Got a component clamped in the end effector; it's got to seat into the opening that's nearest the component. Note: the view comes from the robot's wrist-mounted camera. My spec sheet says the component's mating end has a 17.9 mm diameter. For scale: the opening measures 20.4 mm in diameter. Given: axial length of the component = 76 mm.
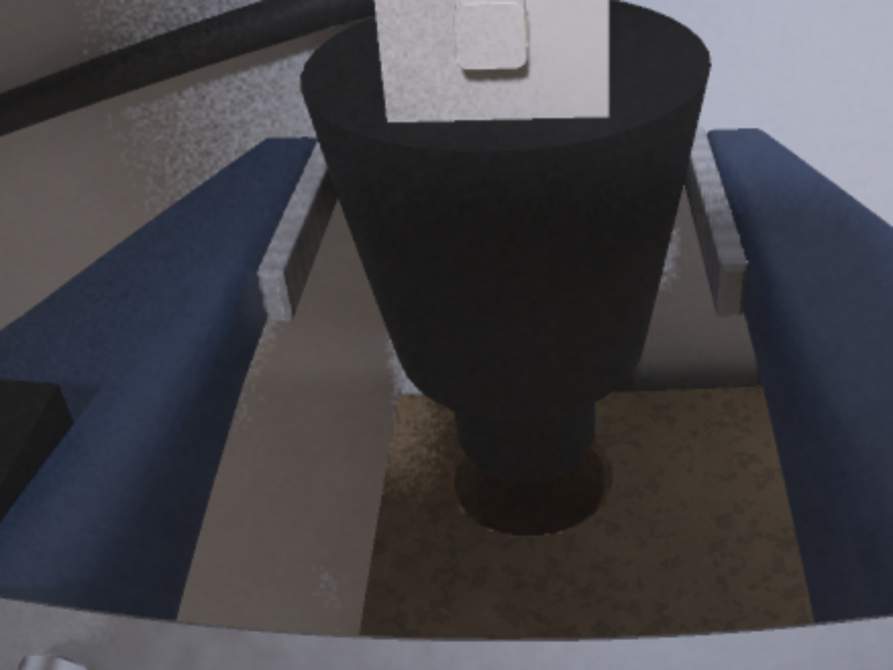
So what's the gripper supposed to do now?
It's lined up and straight, so guide it straight in.
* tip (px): (527, 440)
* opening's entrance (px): (529, 474)
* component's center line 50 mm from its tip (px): (506, 85)
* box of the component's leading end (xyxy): [468, 400, 586, 483]
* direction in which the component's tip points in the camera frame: [0.01, 0.89, 0.47]
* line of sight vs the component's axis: 45°
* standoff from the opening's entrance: 7 mm
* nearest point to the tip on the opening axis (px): (527, 439)
